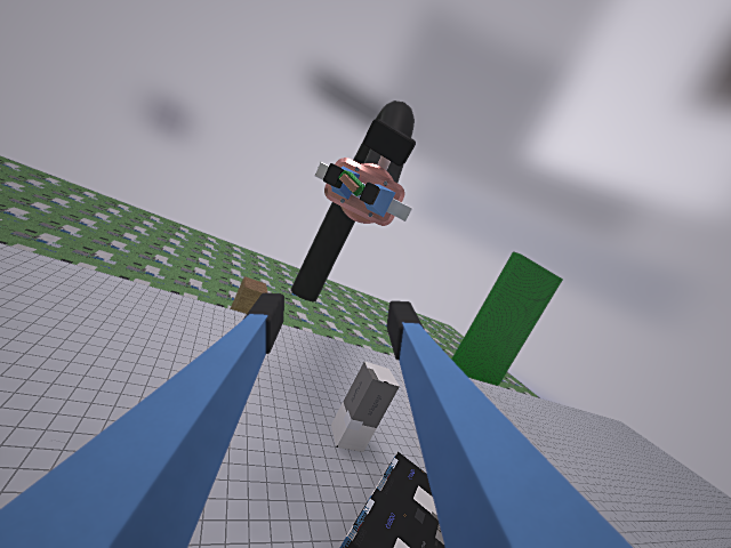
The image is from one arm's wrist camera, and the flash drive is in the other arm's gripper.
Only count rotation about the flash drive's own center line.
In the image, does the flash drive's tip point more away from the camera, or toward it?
toward
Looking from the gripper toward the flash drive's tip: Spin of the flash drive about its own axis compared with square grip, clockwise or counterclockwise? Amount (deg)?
counterclockwise, 19°
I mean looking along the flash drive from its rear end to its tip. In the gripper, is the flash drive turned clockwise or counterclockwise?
counterclockwise
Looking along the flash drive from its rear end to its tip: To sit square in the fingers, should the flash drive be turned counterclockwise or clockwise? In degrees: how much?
clockwise, 19°
